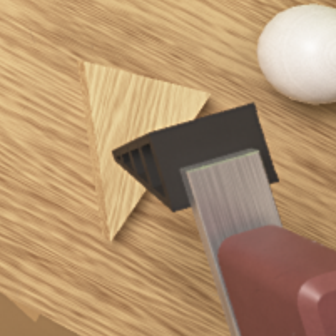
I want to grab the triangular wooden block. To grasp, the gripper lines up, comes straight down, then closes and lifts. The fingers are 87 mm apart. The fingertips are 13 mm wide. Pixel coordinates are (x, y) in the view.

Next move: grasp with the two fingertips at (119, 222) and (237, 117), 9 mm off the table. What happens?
A finger hits the triangular wooden block on the way in.
